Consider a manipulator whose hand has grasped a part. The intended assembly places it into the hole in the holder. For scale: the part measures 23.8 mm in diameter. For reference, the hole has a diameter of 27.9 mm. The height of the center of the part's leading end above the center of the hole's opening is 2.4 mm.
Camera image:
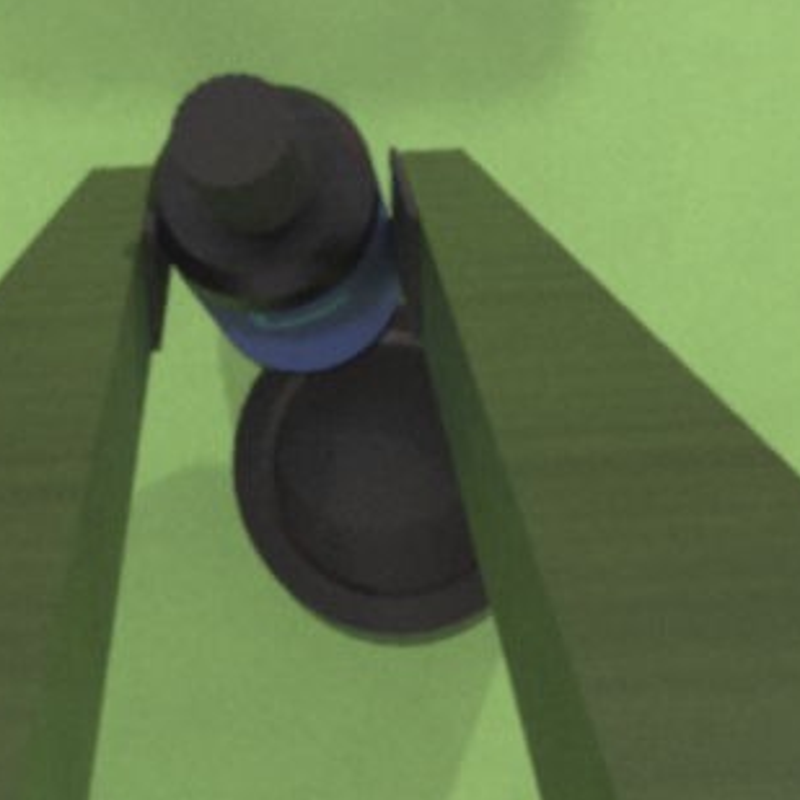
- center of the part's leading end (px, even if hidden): (309, 285)
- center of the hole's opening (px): (390, 457)
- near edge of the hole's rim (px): (422, 584)
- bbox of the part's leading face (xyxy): [231, 210, 388, 364]
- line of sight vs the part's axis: 21 deg
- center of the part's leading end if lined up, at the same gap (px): (389, 453)
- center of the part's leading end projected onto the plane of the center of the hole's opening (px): (310, 291)
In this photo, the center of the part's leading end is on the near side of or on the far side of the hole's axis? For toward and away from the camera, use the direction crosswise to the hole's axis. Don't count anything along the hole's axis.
far side
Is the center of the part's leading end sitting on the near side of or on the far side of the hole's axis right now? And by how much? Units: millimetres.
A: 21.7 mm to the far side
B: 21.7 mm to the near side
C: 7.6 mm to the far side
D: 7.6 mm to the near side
A
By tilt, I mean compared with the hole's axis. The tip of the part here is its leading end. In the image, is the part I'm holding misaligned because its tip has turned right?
Yes
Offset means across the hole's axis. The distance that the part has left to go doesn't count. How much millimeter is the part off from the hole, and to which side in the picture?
4.7 mm to the left
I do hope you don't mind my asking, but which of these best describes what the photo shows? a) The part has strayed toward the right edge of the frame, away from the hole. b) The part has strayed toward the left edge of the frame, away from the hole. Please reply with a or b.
b
